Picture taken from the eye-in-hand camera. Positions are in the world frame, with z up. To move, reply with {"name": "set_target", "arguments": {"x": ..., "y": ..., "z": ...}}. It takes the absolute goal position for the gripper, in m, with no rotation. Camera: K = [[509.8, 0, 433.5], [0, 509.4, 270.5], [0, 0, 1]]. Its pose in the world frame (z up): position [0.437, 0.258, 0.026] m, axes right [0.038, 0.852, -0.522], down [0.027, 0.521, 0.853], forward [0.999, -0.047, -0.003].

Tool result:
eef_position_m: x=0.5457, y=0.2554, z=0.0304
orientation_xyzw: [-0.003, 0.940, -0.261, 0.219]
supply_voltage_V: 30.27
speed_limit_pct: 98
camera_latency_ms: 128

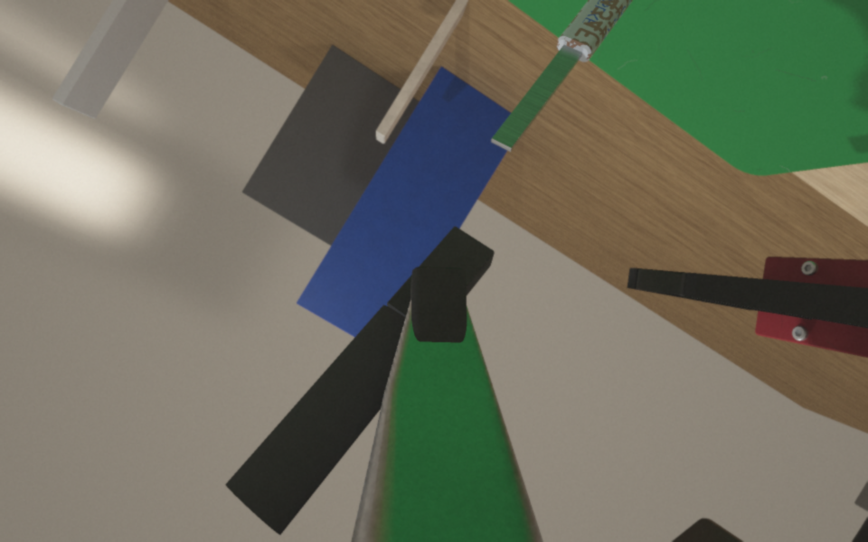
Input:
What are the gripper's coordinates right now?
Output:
x=0.5457, y=0.2554, z=0.0304
